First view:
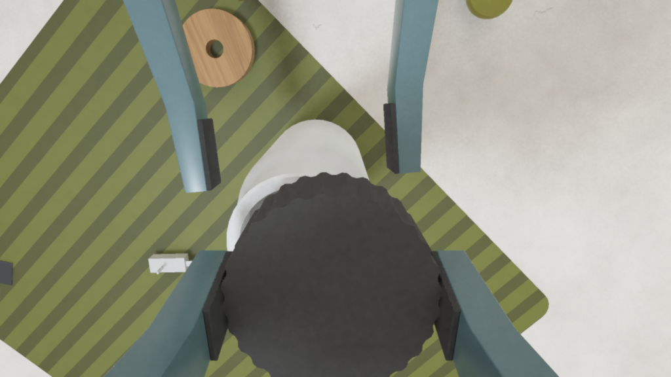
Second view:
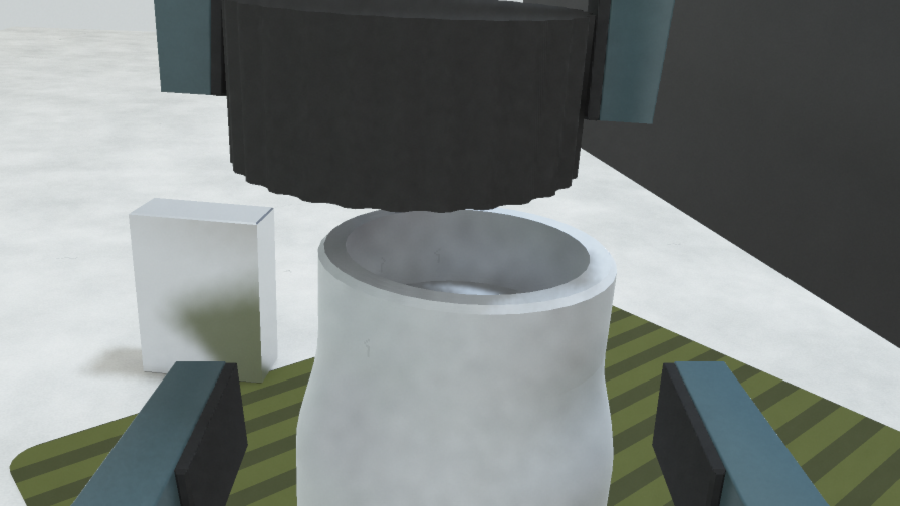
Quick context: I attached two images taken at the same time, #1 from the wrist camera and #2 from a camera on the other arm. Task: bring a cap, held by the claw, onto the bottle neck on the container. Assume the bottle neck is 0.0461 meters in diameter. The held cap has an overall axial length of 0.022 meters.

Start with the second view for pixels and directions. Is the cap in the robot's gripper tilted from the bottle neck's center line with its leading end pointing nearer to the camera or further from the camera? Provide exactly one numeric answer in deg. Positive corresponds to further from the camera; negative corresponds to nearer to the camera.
1
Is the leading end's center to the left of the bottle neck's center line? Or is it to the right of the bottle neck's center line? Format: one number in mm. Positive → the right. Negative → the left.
-10.0
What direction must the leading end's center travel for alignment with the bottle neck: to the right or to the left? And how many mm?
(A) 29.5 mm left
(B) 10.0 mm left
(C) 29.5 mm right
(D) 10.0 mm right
D
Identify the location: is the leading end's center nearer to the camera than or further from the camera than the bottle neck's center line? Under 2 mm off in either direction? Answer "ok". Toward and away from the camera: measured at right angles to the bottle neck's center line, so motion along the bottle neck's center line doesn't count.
ok
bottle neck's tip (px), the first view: (299, 245)
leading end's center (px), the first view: (331, 260)
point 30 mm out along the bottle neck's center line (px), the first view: (290, 293)
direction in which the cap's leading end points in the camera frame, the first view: [0.00, -0.25, 0.97]
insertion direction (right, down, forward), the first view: [0.01, -0.26, 0.96]
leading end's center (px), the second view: (406, 159)
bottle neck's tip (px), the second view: (467, 245)
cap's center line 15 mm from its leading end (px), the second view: (409, 55)
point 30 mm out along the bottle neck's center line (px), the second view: (481, 47)
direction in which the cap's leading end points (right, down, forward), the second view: [-0.05, 0.93, 0.36]
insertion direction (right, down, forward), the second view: [-0.06, 0.93, 0.35]
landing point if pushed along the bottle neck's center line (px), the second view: (403, 243)
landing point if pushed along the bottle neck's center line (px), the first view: (331, 242)
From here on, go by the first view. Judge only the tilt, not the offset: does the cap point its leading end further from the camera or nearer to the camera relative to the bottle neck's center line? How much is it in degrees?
1° further
